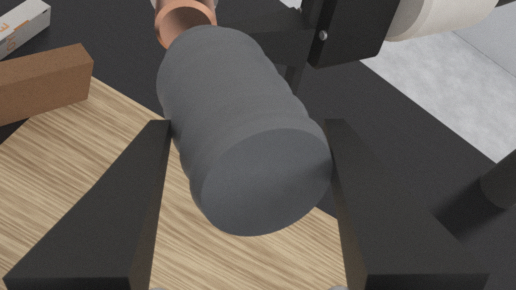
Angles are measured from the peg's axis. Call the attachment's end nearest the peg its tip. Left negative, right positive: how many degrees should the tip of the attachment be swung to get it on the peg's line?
11°
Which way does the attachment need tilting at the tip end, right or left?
Right
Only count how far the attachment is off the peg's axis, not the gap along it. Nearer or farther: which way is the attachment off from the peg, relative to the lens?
Farther
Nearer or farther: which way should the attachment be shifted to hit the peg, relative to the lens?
Nearer
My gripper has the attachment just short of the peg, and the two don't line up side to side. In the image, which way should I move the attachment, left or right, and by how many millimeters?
Left, 6.2 mm
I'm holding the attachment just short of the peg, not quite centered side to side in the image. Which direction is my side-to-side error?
Rightward.
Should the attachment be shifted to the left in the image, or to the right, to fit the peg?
It should be shifted to the left.
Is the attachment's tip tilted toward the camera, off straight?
No.
